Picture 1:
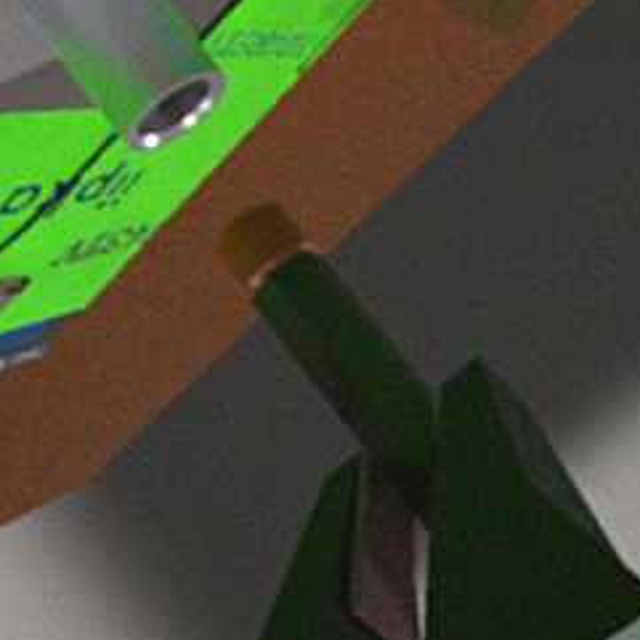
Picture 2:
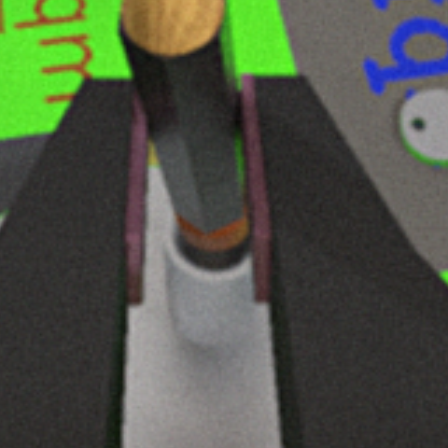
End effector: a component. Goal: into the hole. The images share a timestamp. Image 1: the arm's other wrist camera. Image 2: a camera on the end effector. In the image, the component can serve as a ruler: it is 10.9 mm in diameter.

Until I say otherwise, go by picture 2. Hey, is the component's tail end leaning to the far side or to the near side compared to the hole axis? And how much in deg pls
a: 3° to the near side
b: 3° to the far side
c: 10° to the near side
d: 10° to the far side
c
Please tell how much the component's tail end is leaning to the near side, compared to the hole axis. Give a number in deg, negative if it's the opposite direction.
+10
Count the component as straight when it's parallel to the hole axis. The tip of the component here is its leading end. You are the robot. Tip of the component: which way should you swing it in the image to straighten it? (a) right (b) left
b
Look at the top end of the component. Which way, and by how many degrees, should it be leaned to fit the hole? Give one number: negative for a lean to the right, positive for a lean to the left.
-4°
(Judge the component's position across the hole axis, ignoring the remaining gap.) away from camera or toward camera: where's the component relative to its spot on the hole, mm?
toward camera, 7.1 mm
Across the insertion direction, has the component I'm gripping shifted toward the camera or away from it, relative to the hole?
It has shifted toward the camera.
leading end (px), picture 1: [247, 227]
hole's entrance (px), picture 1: [177, 112]
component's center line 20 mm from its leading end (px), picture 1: [340, 346]
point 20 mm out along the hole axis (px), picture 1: [266, 227]
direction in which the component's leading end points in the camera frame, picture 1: [-0.62, -0.73, 0.29]
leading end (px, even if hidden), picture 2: [215, 213]
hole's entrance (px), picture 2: [215, 231]
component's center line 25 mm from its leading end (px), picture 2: [202, 152]
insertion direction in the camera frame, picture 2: [0.00, 0.64, 0.77]
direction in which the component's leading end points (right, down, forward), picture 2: [0.08, 0.50, 0.86]
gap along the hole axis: 20.2 mm
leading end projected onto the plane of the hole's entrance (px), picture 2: [213, 274]
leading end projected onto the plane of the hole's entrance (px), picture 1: [153, 106]
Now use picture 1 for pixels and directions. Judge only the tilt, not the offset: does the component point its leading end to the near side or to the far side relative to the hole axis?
far side
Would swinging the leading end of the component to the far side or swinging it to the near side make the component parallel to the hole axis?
near side
